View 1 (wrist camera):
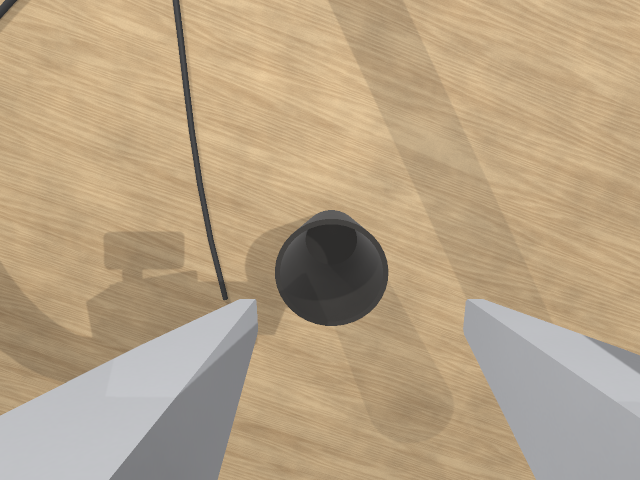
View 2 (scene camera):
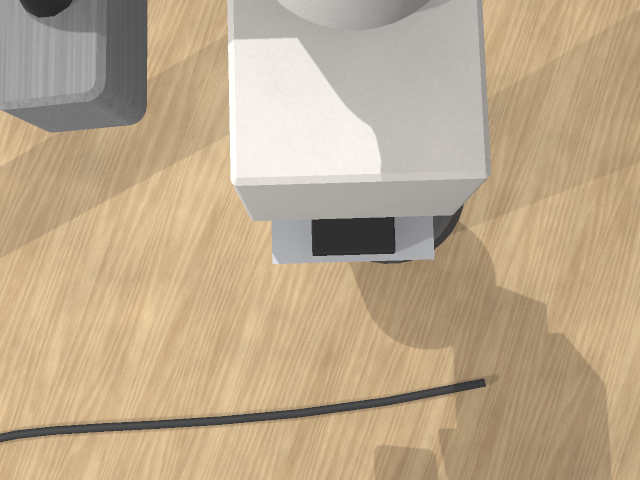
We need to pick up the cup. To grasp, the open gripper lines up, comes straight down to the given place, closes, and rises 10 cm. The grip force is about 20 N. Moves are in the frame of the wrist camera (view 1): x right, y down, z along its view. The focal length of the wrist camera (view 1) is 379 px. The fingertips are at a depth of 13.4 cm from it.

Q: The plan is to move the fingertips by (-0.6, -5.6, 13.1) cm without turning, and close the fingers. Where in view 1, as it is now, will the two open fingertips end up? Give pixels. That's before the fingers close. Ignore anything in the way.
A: (280, 198) and (384, 197)

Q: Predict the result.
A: A finger catches its edge, and pushes it aside.

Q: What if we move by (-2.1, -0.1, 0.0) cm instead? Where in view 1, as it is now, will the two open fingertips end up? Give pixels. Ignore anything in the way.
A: (197, 313) and (403, 313)

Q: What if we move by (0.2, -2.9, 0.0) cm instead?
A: (263, 234) and (471, 234)

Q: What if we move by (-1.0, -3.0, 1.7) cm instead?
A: (238, 232) and (422, 231)

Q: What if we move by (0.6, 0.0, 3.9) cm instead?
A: (284, 298) and (445, 298)
